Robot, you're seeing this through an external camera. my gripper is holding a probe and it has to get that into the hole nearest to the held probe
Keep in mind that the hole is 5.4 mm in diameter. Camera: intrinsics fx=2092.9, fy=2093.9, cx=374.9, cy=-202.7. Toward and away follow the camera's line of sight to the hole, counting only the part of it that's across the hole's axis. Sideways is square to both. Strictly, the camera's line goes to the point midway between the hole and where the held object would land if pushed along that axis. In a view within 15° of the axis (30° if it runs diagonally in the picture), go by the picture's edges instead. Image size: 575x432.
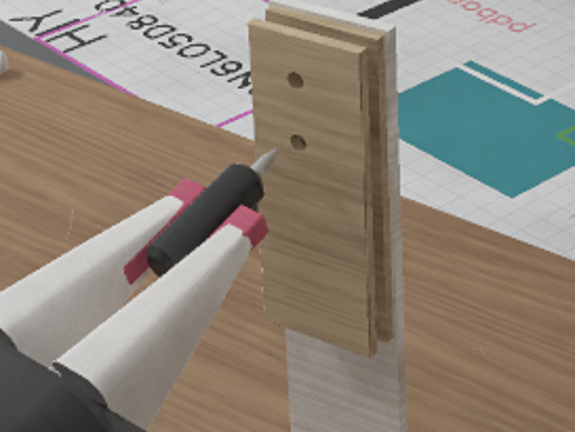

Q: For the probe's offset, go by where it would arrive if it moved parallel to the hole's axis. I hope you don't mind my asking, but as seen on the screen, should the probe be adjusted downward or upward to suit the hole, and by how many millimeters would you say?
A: Downward, 2.2 mm

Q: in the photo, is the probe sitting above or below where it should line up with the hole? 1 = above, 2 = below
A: 1

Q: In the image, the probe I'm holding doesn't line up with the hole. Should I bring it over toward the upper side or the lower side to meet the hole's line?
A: lower

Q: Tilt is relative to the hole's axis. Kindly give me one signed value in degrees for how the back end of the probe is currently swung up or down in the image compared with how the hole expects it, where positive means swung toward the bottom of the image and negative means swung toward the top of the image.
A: +7°

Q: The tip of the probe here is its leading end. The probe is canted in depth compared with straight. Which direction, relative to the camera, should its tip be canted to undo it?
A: Away from the camera

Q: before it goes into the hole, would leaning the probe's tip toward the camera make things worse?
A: yes
